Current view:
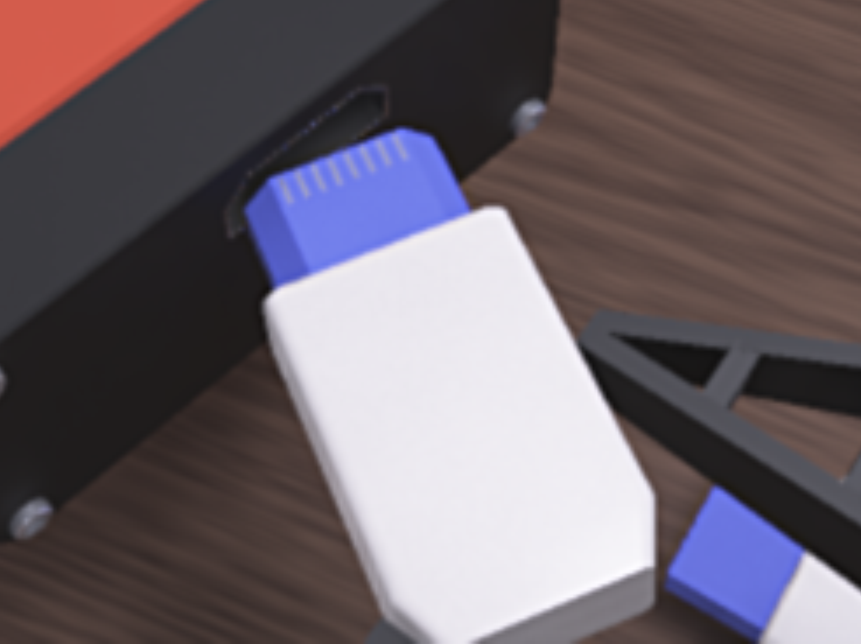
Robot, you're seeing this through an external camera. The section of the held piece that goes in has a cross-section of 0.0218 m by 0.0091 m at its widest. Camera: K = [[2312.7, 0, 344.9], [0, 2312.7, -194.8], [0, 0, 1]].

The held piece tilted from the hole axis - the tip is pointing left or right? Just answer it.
Right
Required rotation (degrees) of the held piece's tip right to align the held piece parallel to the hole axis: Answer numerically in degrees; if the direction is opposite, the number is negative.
-16
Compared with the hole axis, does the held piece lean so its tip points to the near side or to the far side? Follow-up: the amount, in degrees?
Far side, 12°
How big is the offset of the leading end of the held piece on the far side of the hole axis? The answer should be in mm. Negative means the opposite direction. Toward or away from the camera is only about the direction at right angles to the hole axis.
-1.1
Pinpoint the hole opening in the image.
(307, 153)
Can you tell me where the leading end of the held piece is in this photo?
(339, 175)
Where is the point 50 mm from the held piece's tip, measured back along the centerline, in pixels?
(531, 586)
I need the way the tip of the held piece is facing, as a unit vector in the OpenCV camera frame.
[-0.36, -0.67, 0.65]
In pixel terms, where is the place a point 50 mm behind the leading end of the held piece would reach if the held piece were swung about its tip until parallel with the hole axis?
(672, 517)
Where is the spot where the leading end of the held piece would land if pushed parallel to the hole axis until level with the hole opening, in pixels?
(309, 145)
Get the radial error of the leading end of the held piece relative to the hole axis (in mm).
1.3 mm
